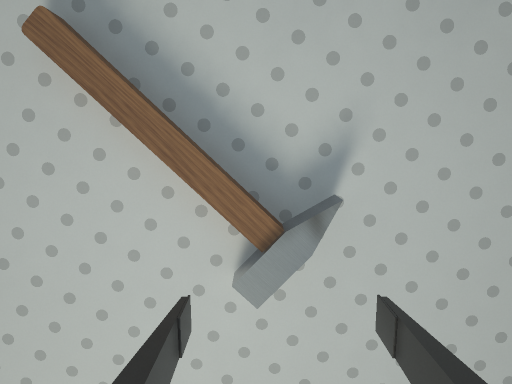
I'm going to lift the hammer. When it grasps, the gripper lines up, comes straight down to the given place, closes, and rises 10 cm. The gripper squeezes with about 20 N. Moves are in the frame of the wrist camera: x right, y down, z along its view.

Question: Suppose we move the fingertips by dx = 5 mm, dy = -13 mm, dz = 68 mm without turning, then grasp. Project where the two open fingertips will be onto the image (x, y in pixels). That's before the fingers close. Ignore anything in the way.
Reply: (220, 250) and (342, 250)

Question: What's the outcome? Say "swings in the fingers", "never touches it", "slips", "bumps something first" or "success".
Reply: success

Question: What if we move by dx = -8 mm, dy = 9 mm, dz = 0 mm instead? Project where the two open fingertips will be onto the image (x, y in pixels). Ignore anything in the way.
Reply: (171, 334) and (355, 334)

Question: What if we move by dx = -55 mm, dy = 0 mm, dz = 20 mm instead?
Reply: (83, 297) and (243, 296)

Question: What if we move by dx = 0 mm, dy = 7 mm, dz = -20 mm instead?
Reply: (179, 354) and (397, 354)

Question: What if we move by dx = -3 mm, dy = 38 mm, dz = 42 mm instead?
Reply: (201, 352) and (340, 352)

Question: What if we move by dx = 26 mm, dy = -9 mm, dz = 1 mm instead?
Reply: (253, 291) and (436, 291)

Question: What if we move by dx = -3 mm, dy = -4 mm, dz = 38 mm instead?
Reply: (200, 277) and (343, 276)

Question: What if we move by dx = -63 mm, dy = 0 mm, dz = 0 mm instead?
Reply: (38, 312) and (222, 312)
